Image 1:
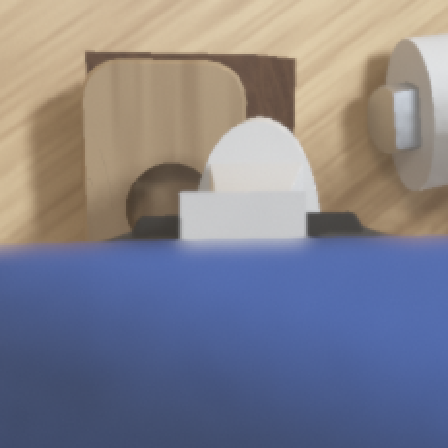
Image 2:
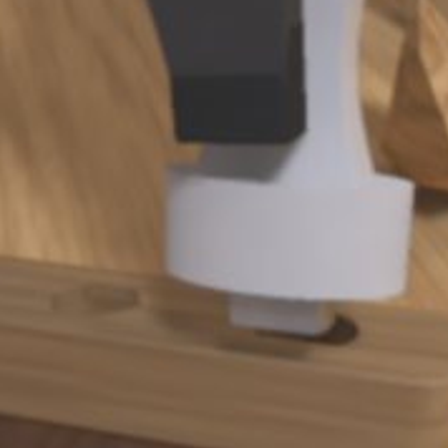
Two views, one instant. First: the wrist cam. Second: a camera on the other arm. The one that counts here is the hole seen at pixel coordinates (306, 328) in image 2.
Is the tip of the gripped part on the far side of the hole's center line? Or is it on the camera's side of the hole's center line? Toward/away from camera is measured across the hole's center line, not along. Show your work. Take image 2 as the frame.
Tip at (281, 320), hole at (306, 328)
Gap along the axis ≈ 7.7 mm
Pushed straight in, it lands at (280, 370)
Its miss has a component of 42.5 px towards the camera
Scale that way ≈ 2.68 px/mm
Offset = 42.5 / 2.68 = 15.9 mm
Answer: camera's side
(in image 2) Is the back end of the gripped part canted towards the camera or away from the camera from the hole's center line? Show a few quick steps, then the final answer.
If it were straight, the gripped part would be seen about 68° from end-on
It's seen about 71° from end-on
Its back end leans 71 - 68 = 3° away from the camera, so its tip points towards the camera
Answer: away
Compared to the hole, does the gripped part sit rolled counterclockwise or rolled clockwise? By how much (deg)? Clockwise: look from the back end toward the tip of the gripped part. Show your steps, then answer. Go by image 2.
Across its tip, its midline runs from (233, 315) to (330, 326)
Matched to the hole, that would run from (234, 314) to (330, 327)
So it's rolled about 2° counterclockwise
Answer: 2 degrees counterclockwise
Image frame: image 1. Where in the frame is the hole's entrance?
(172, 209)
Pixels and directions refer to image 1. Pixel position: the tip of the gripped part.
(262, 213)
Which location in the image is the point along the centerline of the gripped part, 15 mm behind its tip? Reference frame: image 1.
(259, 228)
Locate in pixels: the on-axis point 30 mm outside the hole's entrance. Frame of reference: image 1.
(155, 238)
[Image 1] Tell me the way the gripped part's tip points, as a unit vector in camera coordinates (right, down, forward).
[0.03, -0.23, 0.97]
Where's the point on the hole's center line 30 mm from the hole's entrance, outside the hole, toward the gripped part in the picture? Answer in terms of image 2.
(313, 142)
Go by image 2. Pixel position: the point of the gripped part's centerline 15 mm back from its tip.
(285, 215)
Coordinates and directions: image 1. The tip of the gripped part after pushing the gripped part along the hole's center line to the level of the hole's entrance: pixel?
(261, 207)
